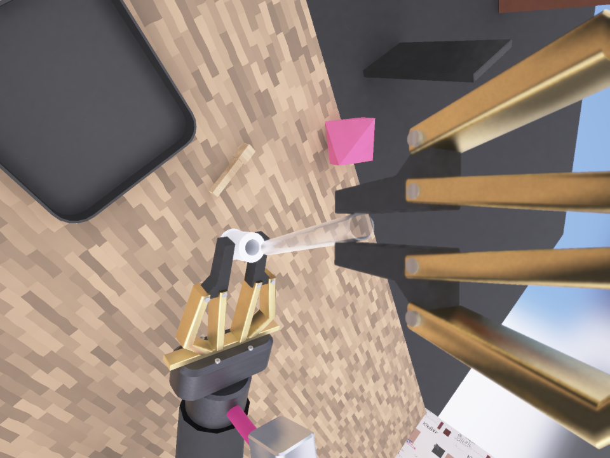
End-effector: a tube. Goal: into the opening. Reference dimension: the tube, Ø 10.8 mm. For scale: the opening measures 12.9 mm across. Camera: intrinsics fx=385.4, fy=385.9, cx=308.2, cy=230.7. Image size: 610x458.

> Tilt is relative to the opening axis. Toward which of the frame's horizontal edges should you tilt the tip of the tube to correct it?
Toward the top edge

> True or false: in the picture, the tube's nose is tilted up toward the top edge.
False

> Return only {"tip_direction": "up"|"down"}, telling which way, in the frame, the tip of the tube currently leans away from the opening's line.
{"tip_direction": "down"}

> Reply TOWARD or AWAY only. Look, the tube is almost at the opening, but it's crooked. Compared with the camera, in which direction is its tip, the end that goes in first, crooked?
AWAY

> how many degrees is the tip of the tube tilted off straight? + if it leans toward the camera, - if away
-19.7°

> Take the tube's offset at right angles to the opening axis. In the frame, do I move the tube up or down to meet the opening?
down

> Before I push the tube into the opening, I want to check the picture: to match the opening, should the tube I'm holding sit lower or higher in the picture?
lower

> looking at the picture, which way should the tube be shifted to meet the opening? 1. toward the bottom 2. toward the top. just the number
1
